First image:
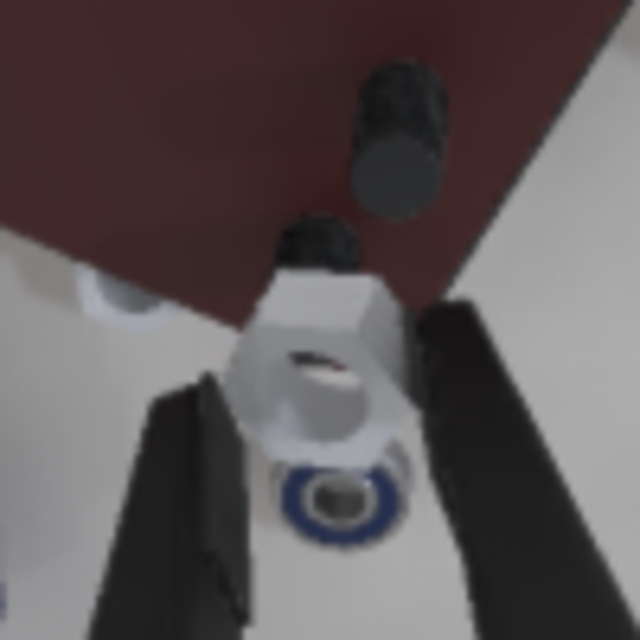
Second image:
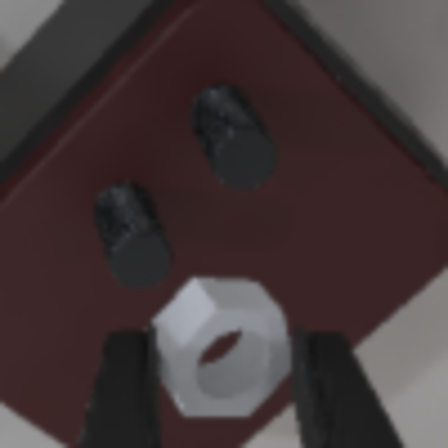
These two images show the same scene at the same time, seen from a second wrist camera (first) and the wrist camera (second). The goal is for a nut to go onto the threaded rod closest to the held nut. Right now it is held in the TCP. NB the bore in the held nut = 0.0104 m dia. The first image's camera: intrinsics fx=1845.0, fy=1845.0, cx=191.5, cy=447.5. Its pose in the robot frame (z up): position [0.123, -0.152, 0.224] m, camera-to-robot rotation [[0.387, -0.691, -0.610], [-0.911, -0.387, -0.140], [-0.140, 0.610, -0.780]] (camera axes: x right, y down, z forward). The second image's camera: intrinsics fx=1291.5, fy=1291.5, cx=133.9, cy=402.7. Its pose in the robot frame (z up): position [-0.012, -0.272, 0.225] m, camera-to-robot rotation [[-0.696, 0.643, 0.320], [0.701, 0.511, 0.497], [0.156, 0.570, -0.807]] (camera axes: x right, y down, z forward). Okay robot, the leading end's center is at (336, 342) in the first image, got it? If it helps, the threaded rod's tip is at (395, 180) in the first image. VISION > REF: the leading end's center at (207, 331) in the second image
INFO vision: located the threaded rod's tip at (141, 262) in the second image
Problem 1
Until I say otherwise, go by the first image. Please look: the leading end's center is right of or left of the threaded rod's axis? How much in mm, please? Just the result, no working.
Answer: 3.7 mm left
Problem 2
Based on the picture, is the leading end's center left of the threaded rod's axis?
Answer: yes
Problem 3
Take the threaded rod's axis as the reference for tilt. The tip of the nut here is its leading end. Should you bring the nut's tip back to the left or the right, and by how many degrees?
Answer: The left, 10°
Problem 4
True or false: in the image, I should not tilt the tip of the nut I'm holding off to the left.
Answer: False
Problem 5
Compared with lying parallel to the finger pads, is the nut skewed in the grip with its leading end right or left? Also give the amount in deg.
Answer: 19° right
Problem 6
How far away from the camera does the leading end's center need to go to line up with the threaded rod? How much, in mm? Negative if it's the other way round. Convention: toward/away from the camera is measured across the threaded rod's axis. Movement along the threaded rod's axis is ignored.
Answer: -4.2
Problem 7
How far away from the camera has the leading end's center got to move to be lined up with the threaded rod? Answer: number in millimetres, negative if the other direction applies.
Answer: -4.2
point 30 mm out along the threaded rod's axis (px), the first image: (376, 347)
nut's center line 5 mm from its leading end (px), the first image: (322, 375)
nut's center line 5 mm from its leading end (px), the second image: (222, 350)
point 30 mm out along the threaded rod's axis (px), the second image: (178, 373)
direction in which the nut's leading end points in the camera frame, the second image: [-0.33, -0.55, 0.77]
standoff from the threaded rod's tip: 24.0 mm
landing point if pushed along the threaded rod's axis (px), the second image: (175, 246)
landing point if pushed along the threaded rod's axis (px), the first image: (354, 211)
